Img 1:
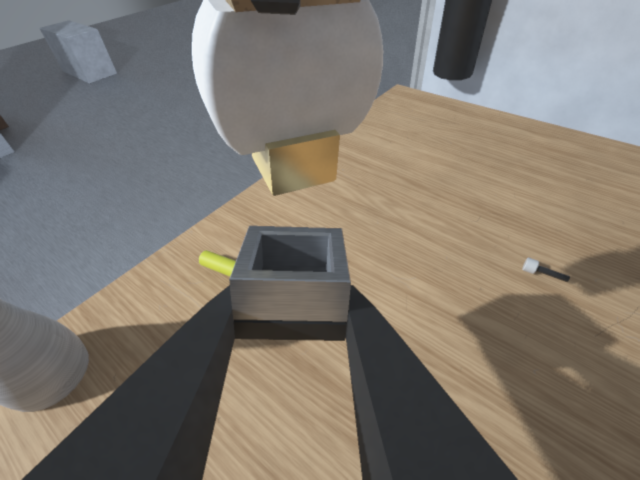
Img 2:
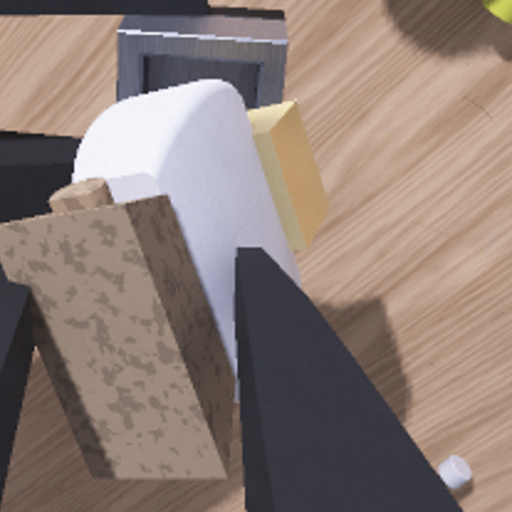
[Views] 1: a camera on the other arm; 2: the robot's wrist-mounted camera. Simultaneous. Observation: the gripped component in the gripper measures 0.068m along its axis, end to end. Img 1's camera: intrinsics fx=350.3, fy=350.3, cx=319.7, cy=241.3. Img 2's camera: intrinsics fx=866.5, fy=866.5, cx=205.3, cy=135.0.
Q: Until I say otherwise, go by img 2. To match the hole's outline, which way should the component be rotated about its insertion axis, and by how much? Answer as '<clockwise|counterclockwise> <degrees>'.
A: clockwise 23
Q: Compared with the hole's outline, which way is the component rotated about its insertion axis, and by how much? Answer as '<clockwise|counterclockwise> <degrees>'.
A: counterclockwise 23
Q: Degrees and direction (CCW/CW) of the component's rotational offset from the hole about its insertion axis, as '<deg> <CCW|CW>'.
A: 23 CCW
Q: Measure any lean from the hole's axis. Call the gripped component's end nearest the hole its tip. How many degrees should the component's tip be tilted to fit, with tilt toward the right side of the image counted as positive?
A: -19°
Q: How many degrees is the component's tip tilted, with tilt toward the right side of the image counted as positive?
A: 19°
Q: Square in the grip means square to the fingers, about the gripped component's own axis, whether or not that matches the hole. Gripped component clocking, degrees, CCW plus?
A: +23°
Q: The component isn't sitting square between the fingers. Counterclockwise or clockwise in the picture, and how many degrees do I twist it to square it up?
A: Clockwise, 23°
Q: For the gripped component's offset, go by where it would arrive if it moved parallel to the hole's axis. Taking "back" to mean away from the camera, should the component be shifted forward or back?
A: back
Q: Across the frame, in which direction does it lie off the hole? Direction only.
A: right
